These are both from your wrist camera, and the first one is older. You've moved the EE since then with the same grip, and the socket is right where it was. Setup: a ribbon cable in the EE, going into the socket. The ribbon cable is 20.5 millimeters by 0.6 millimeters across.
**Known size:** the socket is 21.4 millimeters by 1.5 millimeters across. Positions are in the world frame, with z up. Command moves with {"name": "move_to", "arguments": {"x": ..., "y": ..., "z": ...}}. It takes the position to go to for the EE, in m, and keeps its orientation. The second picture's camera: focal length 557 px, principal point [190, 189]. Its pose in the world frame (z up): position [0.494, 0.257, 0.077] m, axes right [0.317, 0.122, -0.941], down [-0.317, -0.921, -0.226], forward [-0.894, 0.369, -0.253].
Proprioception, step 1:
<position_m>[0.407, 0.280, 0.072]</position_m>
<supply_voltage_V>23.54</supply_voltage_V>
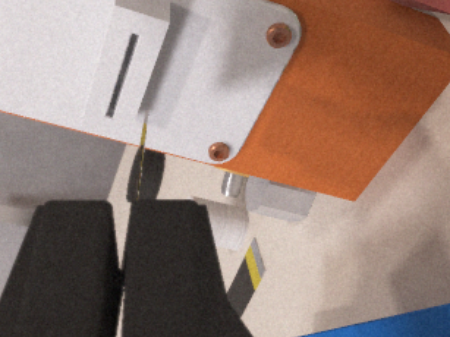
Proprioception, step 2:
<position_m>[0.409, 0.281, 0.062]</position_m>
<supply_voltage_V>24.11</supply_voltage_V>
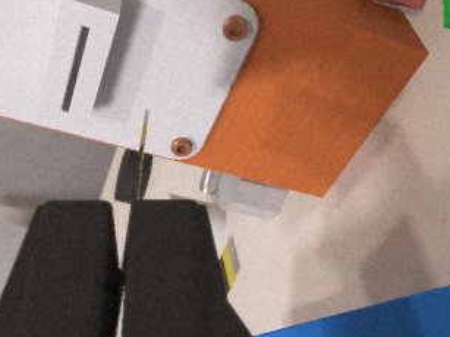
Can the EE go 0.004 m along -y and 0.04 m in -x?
{"name": "move_to", "arguments": {"x": 0.369, "y": 0.277, "z": 0.062}}
